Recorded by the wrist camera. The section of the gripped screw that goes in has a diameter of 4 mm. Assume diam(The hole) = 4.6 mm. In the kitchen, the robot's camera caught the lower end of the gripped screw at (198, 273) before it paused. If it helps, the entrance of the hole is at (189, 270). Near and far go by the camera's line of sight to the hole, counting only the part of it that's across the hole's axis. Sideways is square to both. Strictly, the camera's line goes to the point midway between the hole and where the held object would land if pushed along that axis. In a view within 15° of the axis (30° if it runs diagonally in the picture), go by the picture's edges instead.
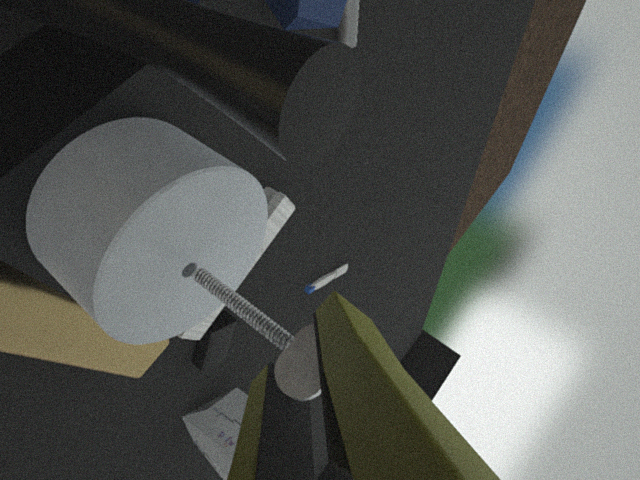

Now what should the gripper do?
Tilt the gripped screw's tail end 3.7 deg away from the viewer, pivoting on its leading end. Shift the gripped screw 1 mm toward the bottom of the picture and 3 mm away from the viewer. Then guide it straight in.
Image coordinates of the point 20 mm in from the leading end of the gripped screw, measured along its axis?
(253, 316)
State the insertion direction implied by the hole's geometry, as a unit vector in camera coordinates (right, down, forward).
[-0.77, -0.50, 0.40]
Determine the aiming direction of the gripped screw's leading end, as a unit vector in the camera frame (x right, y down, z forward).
[-0.77, -0.45, 0.45]
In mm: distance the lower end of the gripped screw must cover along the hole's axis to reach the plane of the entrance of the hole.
5 mm
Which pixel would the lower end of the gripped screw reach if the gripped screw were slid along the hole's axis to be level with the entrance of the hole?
(186, 263)
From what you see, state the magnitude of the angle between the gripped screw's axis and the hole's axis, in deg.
3.9
